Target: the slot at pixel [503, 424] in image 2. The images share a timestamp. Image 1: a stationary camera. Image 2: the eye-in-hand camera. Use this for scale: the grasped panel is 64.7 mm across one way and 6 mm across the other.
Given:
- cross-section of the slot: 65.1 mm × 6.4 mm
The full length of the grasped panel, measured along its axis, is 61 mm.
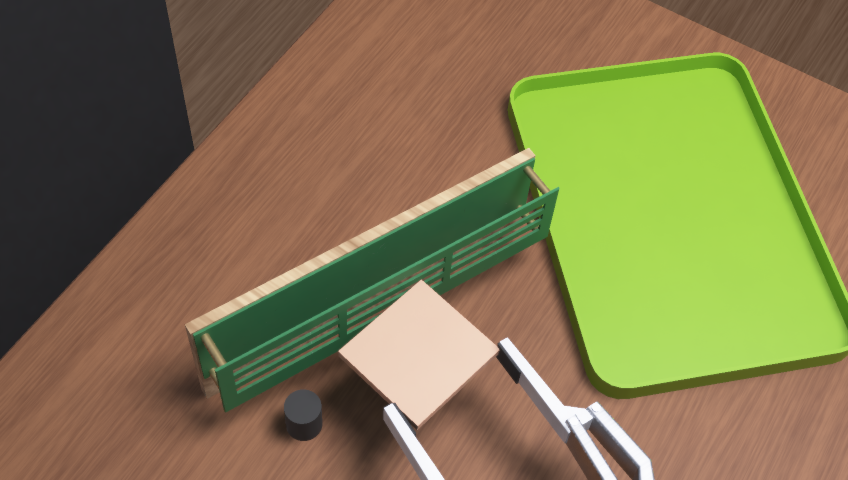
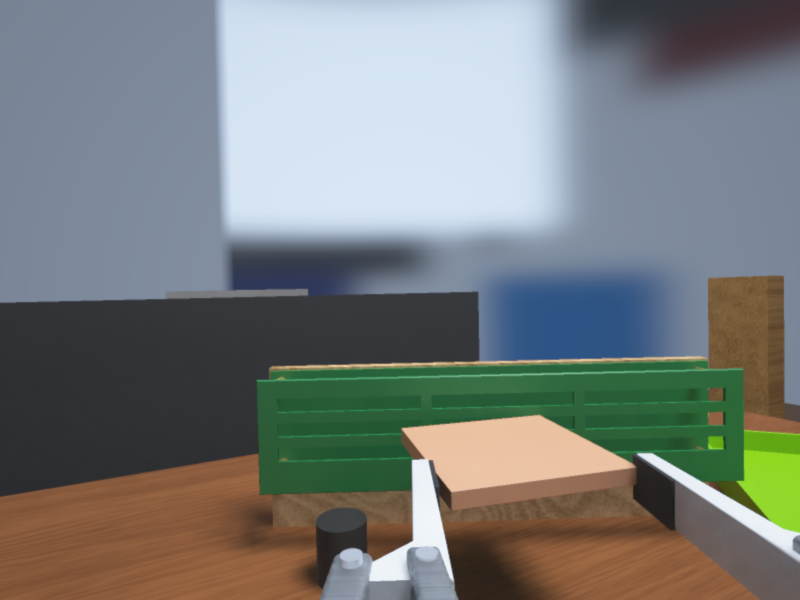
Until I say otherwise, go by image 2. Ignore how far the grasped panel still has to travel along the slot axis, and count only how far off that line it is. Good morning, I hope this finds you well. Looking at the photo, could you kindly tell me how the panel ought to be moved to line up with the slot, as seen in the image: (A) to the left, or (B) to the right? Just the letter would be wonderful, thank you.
B
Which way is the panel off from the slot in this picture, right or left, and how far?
Left, 15.3 mm
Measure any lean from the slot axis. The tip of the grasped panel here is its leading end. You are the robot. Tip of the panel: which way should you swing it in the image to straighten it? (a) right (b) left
a
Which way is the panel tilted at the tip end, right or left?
Left
